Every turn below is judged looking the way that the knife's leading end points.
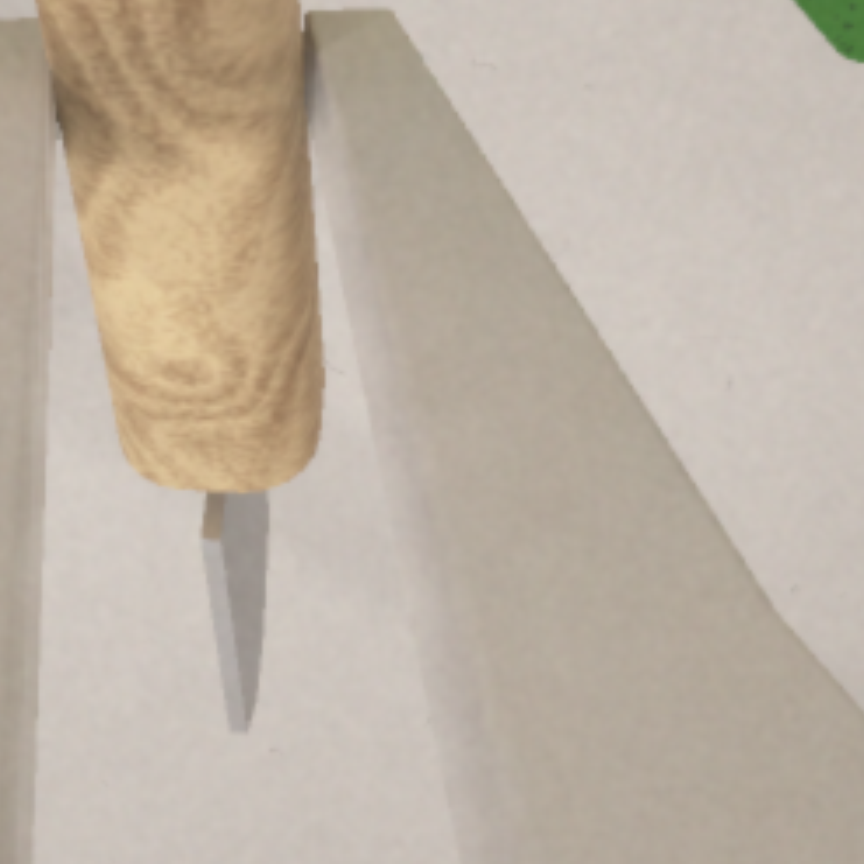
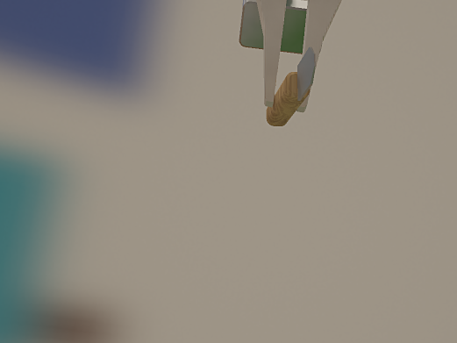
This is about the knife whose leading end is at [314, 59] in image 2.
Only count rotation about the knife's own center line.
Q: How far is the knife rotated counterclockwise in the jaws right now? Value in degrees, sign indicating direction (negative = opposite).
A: -9
